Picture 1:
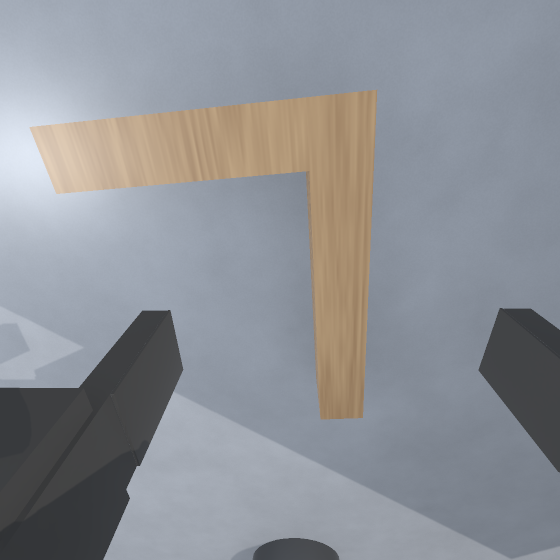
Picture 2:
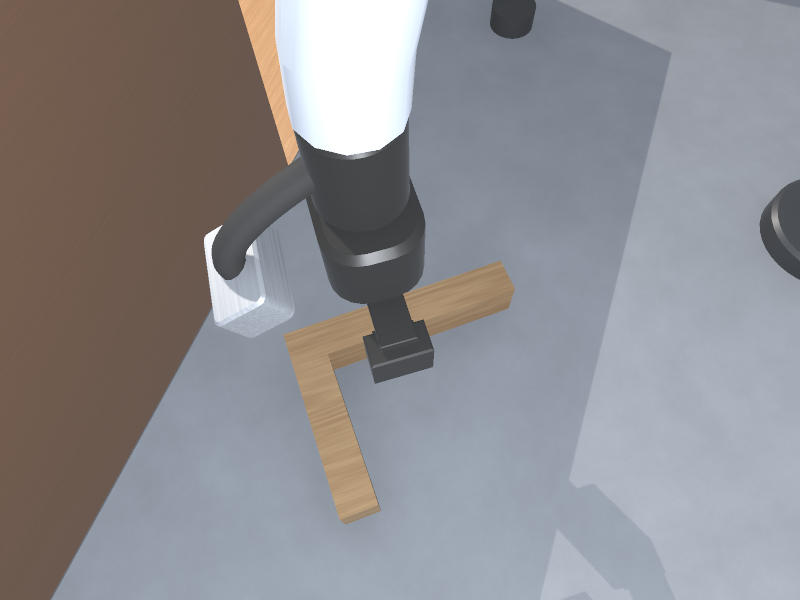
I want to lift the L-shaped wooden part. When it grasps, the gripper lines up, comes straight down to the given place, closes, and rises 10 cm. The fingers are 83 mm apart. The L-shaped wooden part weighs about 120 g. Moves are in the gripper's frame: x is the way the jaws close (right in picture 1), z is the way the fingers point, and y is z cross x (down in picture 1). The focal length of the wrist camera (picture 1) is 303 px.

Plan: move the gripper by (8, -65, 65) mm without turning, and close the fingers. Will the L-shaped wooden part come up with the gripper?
No

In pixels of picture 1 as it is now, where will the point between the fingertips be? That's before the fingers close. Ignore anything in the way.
(339, 86)

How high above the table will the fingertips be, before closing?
23 mm
